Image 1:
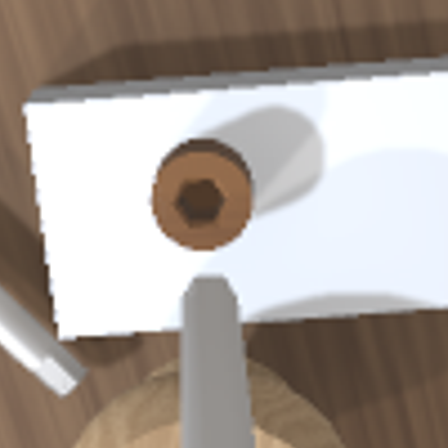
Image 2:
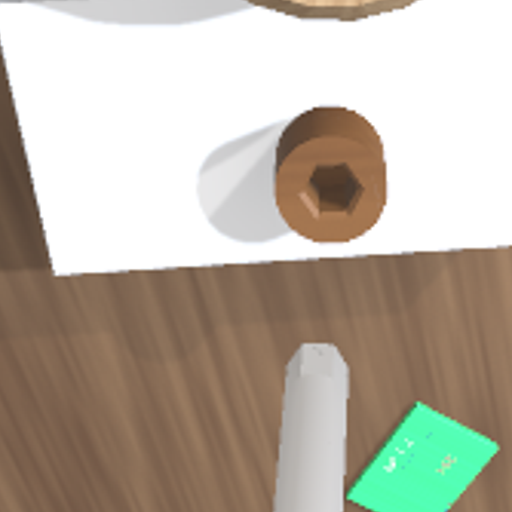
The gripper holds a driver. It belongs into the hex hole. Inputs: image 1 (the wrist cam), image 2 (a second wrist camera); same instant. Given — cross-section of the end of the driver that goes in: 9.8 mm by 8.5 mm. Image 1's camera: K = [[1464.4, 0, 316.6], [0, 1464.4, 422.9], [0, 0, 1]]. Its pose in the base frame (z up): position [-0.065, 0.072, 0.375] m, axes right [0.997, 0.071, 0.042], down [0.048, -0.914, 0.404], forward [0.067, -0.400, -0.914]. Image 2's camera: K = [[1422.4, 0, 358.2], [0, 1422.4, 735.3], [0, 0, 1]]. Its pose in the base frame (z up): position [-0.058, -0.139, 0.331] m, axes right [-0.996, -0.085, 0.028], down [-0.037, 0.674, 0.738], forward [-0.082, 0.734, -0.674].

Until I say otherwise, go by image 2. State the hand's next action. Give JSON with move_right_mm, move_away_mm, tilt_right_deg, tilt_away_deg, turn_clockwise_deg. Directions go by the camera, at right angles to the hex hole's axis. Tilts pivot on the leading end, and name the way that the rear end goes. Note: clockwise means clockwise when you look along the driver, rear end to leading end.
{"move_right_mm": 3.0, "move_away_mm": 0.9, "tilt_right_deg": 3, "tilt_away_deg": 0, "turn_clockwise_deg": -6}
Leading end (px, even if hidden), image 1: [209, 297]
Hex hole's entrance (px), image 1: [201, 202]
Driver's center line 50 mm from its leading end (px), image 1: [216, 408]
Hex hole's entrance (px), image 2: [331, 191]
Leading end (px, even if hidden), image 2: [317, 364]
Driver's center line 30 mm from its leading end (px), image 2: [310, 480]
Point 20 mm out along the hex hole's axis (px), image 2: [332, 245]
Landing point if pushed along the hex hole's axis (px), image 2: [315, 187]
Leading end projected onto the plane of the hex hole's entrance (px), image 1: [216, 205]
